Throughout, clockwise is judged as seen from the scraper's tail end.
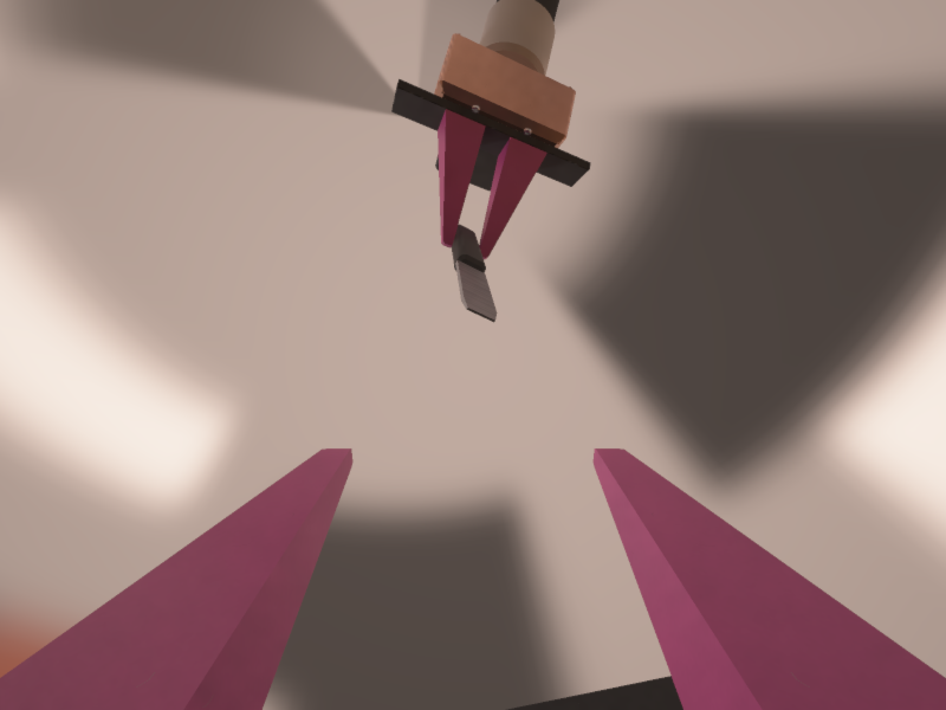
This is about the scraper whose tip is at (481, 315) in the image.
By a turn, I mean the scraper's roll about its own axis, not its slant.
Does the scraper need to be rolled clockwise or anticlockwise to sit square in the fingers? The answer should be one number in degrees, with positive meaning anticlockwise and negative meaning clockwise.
-7.6

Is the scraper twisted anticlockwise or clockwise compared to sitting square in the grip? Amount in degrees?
7.6° anticlockwise
